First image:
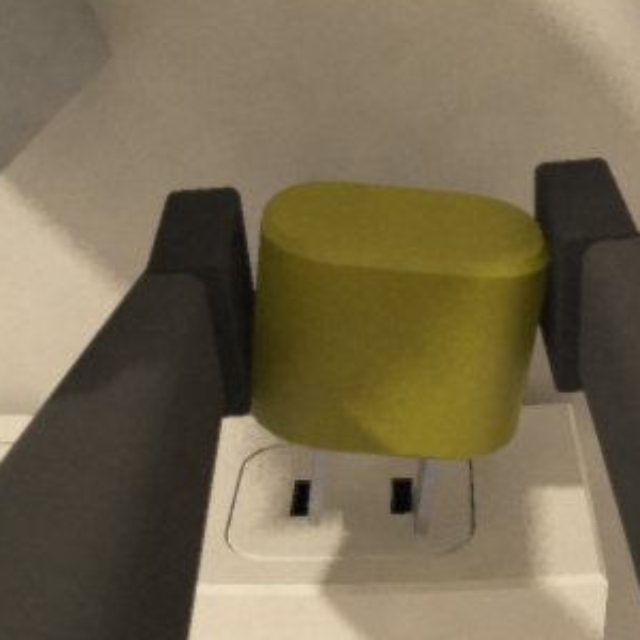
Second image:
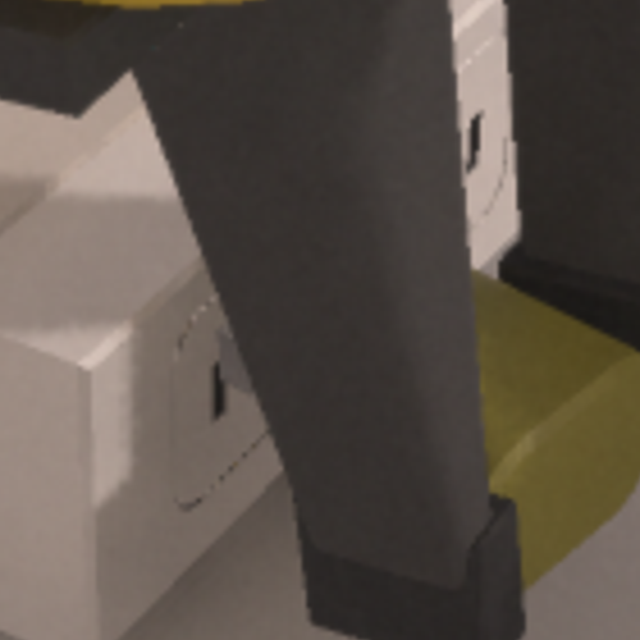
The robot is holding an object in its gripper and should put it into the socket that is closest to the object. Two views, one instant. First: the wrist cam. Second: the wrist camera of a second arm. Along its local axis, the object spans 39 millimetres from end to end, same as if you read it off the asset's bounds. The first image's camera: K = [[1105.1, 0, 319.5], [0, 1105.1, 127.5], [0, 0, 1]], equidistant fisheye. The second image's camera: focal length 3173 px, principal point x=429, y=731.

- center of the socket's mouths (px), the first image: x=352, y=496
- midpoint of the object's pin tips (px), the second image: x=262, y=319
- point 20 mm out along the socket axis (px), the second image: x=419, y=421
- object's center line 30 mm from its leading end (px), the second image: x=494, y=444
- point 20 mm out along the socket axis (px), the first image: x=339, y=364

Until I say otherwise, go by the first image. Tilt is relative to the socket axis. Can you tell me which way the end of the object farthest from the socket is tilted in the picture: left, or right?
Right

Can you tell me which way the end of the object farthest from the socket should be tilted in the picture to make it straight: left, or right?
Left
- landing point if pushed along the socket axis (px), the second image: x=240, y=311

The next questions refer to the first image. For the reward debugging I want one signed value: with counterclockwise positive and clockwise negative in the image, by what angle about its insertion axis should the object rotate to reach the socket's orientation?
-3.0°
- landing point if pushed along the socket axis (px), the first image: x=368, y=532

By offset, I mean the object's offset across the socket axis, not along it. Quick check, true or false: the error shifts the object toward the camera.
True

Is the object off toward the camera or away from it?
toward
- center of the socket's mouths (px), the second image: x=251, y=358

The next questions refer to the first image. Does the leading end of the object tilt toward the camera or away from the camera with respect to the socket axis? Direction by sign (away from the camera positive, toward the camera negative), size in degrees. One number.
0.7
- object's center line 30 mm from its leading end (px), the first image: x=397, y=299
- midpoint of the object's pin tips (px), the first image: x=366, y=515
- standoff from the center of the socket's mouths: 2.7 mm
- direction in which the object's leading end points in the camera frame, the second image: [-0.78, -0.46, 0.43]

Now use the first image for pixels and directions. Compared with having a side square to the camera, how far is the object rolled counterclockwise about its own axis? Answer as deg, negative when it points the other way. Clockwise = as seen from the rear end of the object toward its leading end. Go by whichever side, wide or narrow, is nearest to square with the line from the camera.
5.5

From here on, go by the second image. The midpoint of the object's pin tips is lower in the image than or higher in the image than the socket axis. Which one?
higher
